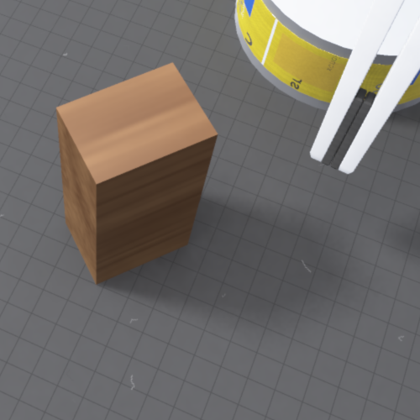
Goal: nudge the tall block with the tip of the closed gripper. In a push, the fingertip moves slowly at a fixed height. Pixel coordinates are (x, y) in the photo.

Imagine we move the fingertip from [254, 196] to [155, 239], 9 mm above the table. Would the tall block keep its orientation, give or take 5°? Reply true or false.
false
